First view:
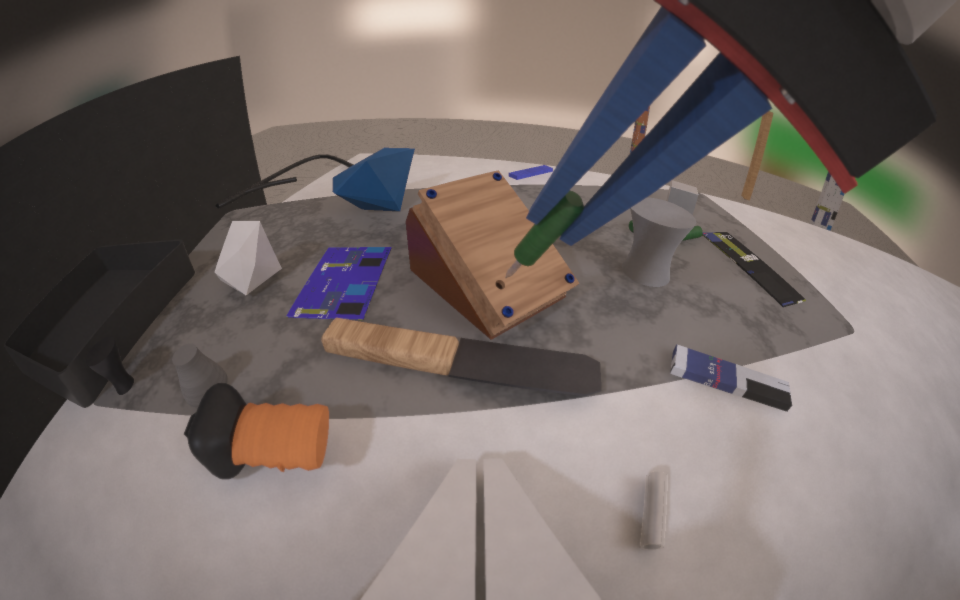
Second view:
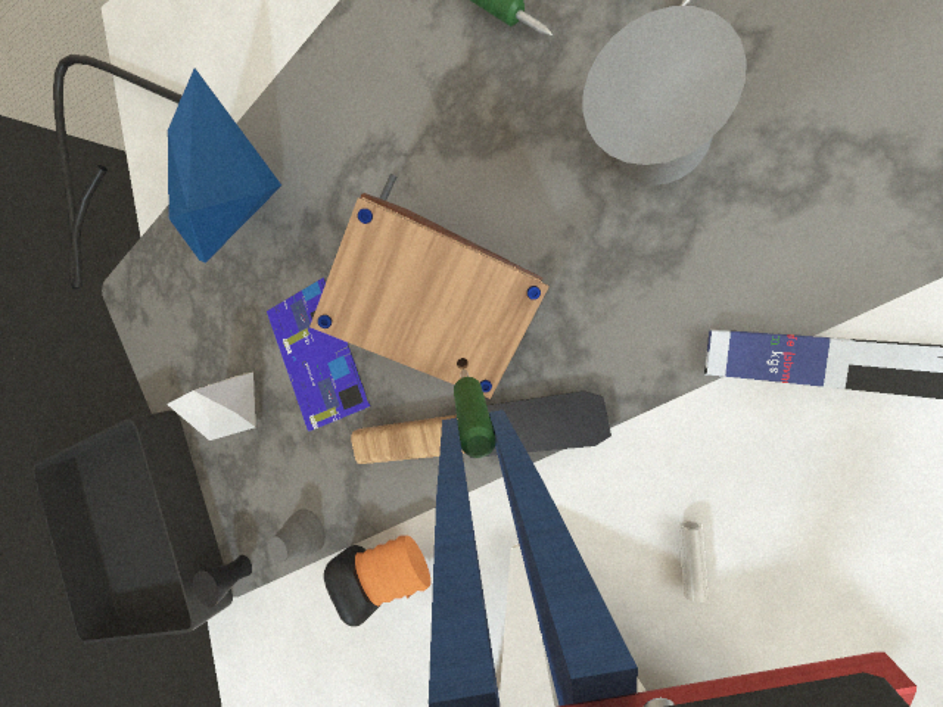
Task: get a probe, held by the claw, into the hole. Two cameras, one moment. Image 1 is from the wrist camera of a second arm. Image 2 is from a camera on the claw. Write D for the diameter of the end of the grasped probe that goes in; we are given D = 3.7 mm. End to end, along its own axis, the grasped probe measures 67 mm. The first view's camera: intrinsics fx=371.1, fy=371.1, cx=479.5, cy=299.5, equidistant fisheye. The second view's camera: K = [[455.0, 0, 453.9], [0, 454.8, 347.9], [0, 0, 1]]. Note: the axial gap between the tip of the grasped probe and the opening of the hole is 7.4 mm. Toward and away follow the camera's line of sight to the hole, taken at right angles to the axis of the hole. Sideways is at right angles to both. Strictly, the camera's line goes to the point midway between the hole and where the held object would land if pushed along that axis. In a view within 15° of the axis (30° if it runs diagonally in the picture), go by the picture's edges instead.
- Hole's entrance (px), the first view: (500, 284)
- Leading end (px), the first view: (505, 277)
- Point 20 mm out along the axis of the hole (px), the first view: (515, 266)
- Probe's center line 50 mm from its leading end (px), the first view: (552, 223)
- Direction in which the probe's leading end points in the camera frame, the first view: [-0.34, 0.41, 0.85]
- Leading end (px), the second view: (463, 369)
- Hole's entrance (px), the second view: (462, 363)
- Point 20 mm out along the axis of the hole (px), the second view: (466, 379)
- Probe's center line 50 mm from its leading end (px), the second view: (473, 420)
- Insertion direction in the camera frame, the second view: [-0.06, -0.33, 0.94]
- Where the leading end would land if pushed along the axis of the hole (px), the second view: (462, 363)
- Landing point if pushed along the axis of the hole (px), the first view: (500, 284)
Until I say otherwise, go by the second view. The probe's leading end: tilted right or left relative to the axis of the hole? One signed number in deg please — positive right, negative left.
0
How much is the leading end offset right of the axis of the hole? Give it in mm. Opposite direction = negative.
-0.1
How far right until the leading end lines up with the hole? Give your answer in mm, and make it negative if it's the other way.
0.1
